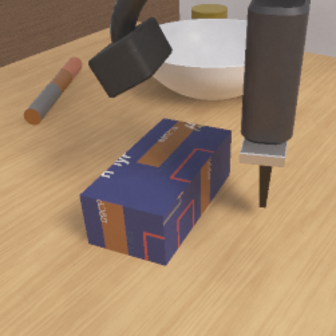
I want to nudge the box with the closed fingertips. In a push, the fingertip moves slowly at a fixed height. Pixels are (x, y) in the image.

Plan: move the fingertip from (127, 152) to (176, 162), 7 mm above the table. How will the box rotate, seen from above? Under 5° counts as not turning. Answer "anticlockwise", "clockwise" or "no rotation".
clockwise
